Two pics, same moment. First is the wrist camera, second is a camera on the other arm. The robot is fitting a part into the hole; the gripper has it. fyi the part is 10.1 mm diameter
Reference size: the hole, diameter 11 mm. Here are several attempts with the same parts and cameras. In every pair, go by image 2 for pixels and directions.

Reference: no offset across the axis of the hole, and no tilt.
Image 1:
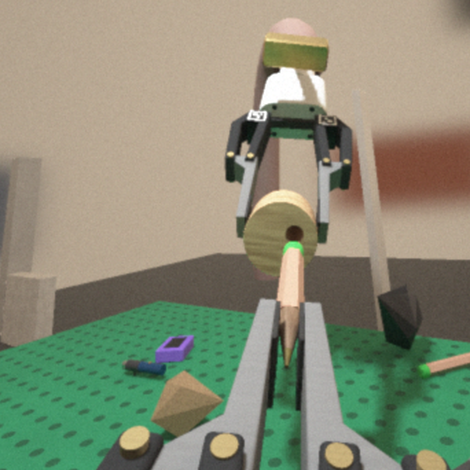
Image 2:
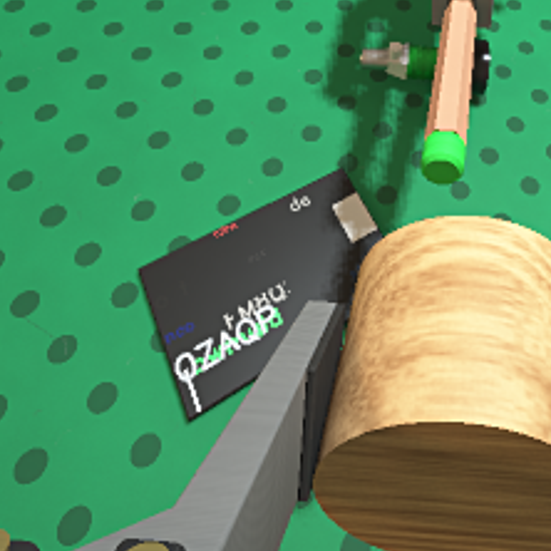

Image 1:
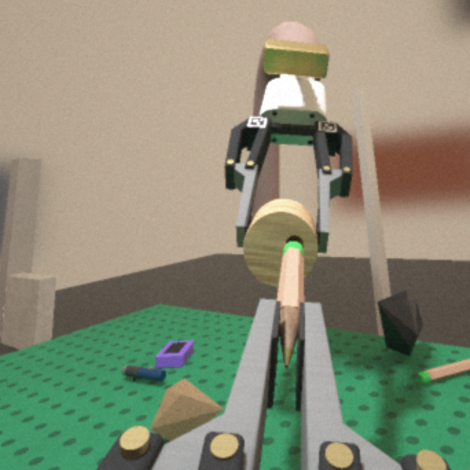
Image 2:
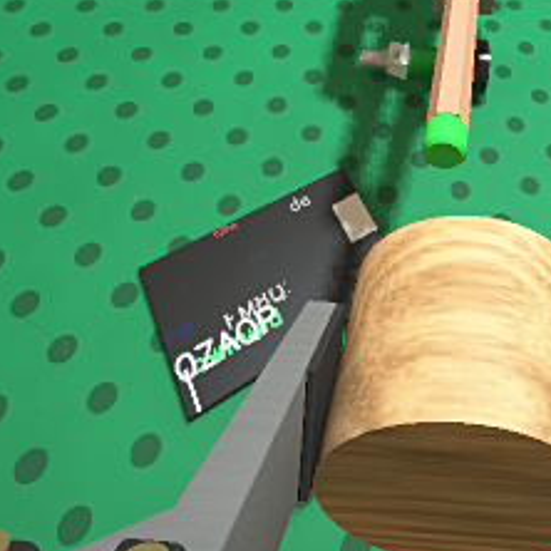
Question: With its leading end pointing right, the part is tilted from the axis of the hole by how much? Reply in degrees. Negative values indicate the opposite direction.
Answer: 0
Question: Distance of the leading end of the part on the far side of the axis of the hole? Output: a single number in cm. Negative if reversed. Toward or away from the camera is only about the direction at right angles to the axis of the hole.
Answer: -0.57
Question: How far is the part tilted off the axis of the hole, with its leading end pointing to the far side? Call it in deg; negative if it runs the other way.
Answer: 0
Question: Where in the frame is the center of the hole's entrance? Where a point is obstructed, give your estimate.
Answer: [428, 279]
